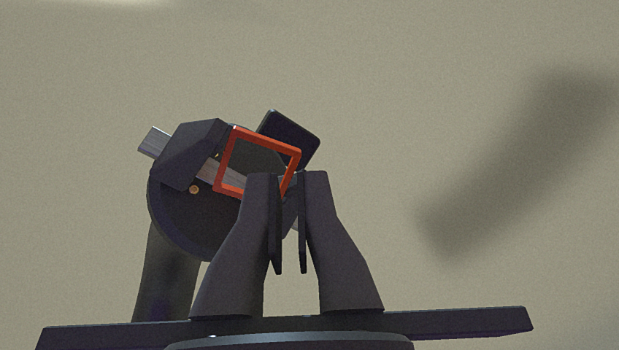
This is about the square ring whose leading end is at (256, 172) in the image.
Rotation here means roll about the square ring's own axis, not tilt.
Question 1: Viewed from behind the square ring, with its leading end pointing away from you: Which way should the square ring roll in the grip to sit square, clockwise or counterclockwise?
counterclockwise
